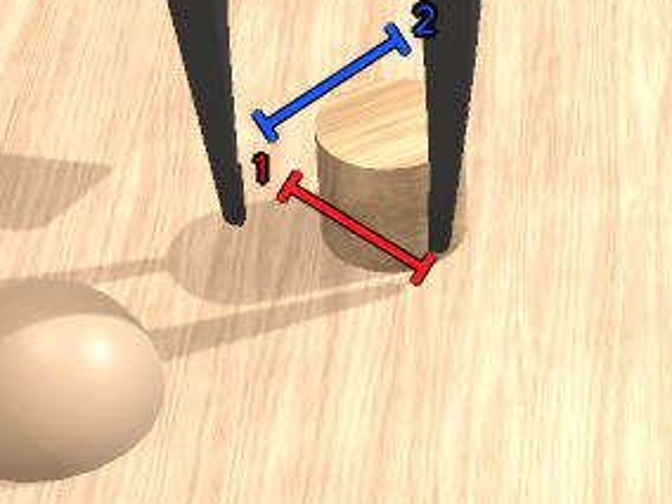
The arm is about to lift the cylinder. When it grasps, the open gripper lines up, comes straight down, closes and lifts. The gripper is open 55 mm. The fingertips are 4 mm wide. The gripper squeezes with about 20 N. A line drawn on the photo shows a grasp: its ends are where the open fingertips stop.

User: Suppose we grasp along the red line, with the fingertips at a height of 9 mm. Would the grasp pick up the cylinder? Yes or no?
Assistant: No
